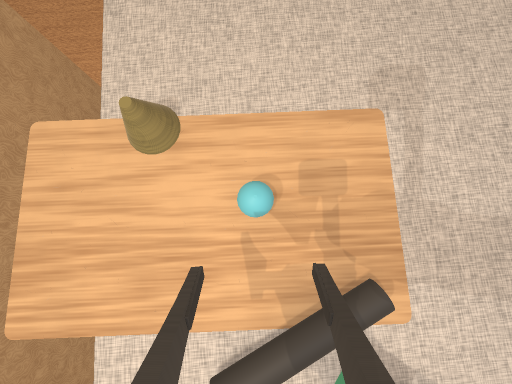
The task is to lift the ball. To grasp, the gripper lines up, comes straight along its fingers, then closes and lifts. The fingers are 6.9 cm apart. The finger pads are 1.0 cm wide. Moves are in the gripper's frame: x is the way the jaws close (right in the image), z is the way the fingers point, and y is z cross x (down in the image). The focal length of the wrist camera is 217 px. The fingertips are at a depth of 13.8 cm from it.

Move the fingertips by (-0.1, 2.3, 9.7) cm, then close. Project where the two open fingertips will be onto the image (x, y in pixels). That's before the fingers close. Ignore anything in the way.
(223, 217) and (287, 215)

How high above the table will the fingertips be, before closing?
1.1 cm

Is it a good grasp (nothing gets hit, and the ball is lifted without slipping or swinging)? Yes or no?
No
